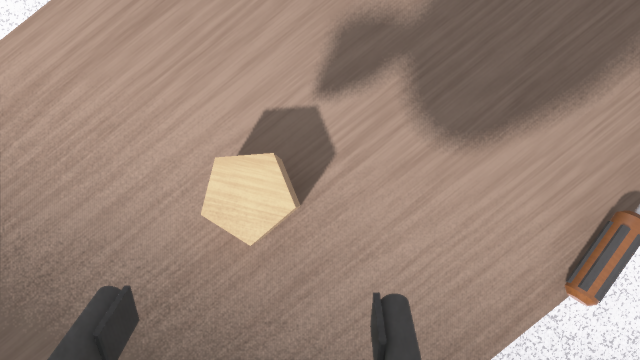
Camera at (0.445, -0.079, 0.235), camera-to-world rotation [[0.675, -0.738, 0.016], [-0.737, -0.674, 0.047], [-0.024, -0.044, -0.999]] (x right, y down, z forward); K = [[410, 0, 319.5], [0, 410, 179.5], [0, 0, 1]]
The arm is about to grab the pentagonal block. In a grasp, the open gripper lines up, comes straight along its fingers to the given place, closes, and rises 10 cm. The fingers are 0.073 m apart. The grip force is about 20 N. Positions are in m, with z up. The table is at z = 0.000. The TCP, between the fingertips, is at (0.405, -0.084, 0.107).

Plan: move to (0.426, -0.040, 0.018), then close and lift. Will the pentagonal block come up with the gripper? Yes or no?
Yes
